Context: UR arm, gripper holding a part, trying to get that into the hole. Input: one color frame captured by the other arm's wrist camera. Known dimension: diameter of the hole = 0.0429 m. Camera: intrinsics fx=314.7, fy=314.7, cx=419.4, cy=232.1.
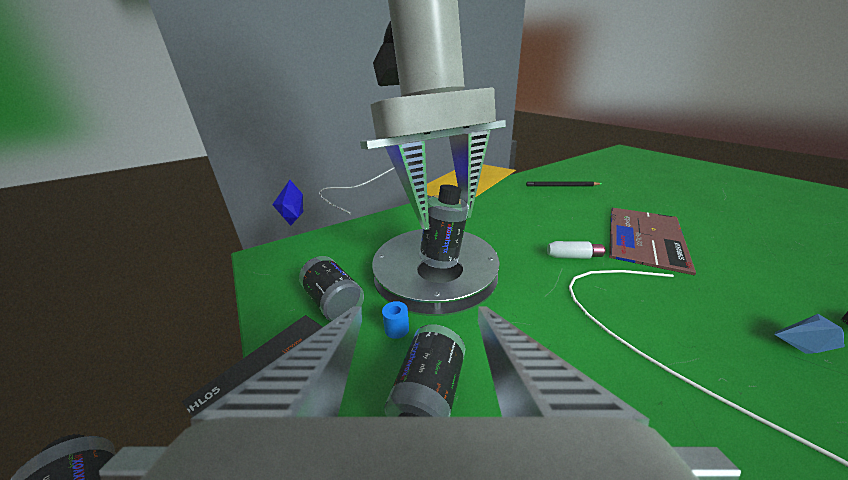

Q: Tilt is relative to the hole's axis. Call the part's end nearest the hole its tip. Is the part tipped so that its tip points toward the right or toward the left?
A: Its tip points toward the left.
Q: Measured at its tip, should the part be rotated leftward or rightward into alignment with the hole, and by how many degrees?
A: Rightward, 10°
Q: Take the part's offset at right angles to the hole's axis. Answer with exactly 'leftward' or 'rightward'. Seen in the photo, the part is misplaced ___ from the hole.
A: leftward
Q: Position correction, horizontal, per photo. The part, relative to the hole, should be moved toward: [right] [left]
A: Right
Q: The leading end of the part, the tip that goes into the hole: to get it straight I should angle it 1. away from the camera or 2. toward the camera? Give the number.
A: 1
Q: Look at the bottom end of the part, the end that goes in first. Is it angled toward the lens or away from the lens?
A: toward
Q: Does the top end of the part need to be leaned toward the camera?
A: Yes
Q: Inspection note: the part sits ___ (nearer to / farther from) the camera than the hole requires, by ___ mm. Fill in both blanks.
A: Farther from, 2.4 mm
